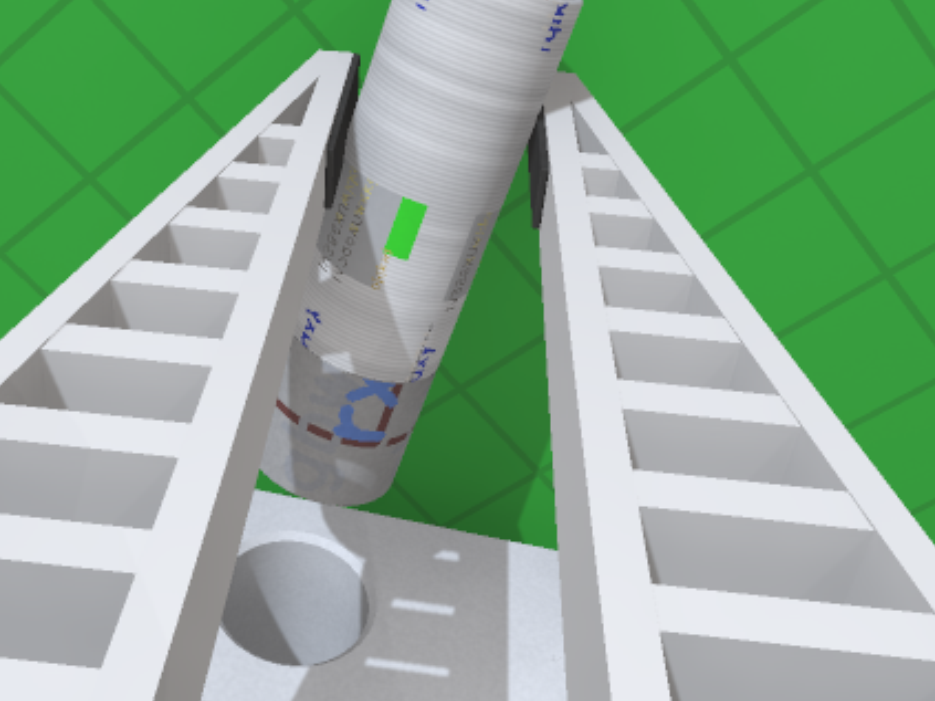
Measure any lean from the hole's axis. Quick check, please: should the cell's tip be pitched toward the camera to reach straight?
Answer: No
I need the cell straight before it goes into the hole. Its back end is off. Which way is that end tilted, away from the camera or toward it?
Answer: Away from the camera.
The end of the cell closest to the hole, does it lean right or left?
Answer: It leans left.
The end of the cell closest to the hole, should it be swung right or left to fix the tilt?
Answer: It should be swung right.
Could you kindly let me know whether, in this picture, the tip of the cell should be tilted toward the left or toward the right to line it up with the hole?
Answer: The tip should be tilted toward the right.
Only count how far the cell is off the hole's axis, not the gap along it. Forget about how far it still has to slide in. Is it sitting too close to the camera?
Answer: No
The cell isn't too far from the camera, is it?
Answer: Yes, it is.
